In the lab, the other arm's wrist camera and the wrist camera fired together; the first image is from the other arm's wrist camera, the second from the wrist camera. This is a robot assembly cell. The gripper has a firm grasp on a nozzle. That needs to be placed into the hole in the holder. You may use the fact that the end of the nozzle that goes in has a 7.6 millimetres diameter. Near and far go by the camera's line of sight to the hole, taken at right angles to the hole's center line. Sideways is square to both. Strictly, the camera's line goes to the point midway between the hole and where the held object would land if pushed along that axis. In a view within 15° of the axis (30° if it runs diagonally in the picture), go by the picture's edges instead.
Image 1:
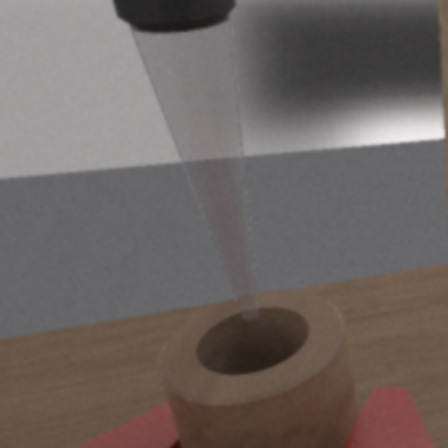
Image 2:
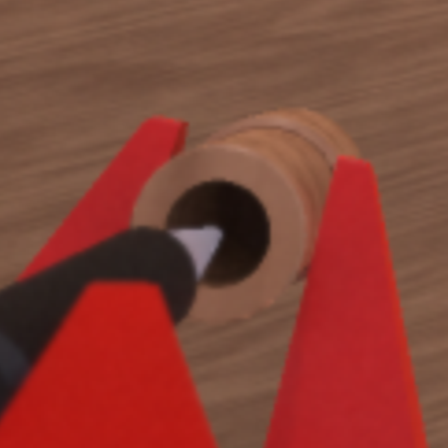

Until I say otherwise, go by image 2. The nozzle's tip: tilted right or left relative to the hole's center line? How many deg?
0°
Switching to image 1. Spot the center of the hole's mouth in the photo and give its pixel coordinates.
[254, 339]
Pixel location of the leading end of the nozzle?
[250, 315]
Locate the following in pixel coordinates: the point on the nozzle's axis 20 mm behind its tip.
[207, 131]
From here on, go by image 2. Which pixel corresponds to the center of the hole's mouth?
[217, 233]
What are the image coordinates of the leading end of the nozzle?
[213, 235]
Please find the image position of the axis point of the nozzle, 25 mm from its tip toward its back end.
[158, 272]
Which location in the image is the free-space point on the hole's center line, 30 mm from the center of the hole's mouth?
[150, 278]
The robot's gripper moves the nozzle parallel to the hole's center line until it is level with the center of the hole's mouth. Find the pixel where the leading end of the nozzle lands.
[218, 232]
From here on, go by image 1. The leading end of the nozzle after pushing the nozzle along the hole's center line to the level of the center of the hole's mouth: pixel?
[255, 337]
